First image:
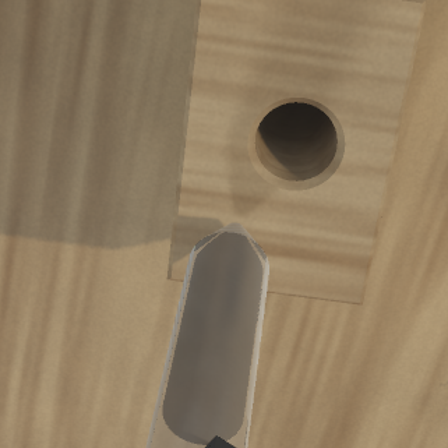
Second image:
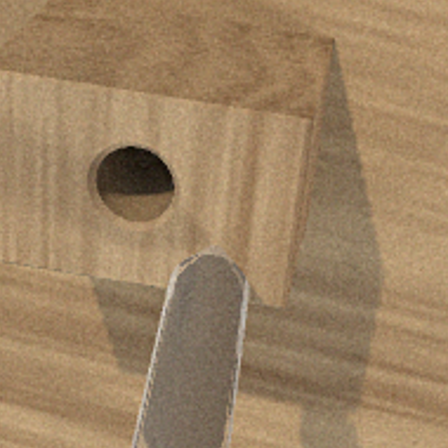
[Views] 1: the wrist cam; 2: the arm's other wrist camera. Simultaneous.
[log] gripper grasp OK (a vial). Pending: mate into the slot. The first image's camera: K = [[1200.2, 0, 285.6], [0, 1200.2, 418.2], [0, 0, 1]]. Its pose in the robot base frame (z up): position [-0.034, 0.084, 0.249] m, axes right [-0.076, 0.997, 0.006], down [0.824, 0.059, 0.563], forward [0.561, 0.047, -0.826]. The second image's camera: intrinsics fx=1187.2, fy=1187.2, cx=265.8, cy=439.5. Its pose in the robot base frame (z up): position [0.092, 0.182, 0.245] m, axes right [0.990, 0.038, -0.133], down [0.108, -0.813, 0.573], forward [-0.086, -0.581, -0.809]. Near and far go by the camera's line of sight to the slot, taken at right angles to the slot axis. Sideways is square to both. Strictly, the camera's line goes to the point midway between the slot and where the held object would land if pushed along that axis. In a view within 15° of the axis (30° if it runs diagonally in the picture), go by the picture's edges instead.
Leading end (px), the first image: (235,230)
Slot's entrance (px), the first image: (296,145)
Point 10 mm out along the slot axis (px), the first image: (297,167)
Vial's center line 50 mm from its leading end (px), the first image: (205,399)
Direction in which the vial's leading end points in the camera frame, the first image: [0.06, -0.62, 0.78]
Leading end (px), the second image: (215,253)
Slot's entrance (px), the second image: (133,187)
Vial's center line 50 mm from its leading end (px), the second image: (185,420)
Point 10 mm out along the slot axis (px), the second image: (120,210)
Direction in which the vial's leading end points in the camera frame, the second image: [0.06, -0.62, 0.78]
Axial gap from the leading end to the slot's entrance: 3 mm
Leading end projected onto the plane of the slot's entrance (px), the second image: (218,245)
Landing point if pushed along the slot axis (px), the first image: (235,223)
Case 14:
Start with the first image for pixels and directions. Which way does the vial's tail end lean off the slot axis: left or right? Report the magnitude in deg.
Left, 3°
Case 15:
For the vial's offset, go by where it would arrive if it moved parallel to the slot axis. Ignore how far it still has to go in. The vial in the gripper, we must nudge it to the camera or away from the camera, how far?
To the camera, 15 mm.
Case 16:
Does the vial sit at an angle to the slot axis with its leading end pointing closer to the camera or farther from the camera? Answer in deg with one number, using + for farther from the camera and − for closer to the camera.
-4
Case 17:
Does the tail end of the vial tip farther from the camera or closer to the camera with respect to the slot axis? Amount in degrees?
Farther, 4°
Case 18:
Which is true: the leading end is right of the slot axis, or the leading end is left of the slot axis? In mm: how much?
Left, 11 mm
